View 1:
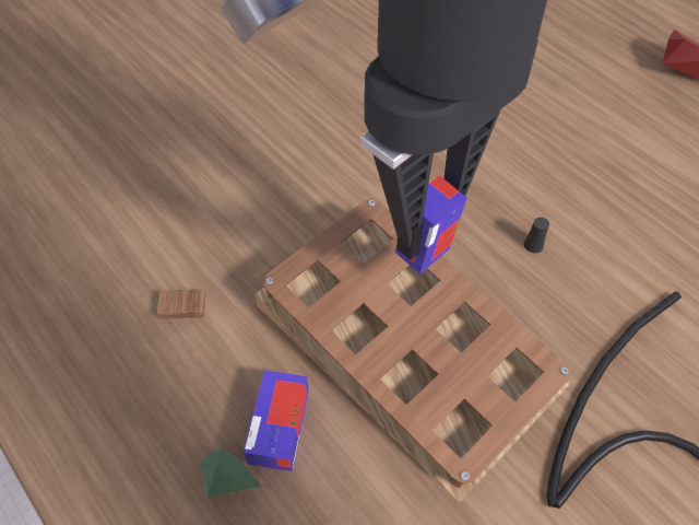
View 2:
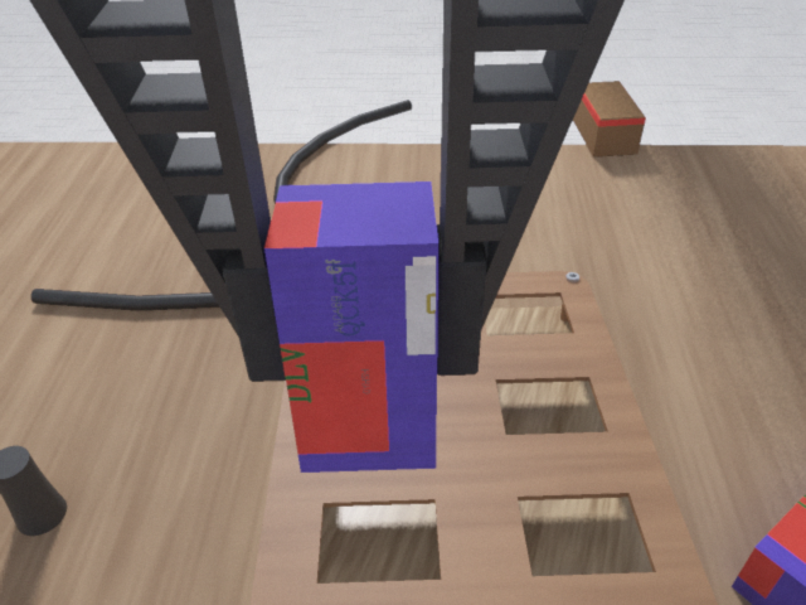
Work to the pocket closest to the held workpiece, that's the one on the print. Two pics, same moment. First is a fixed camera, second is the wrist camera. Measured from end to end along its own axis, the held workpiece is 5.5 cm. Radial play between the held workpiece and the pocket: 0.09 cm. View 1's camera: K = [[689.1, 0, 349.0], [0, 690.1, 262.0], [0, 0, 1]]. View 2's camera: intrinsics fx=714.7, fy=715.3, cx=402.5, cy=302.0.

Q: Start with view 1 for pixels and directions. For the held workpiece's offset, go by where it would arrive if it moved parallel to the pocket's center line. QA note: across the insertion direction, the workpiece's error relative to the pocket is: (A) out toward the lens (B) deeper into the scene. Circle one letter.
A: B

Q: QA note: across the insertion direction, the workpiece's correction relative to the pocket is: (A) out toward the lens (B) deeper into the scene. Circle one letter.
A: A
